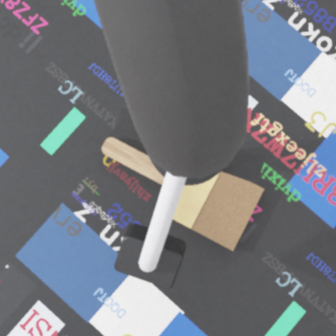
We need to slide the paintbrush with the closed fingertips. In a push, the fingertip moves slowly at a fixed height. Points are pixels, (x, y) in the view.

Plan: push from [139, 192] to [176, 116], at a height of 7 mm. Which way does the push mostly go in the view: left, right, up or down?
up

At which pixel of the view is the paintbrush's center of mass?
[192, 190]

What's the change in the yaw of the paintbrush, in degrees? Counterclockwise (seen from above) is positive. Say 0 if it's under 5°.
-46
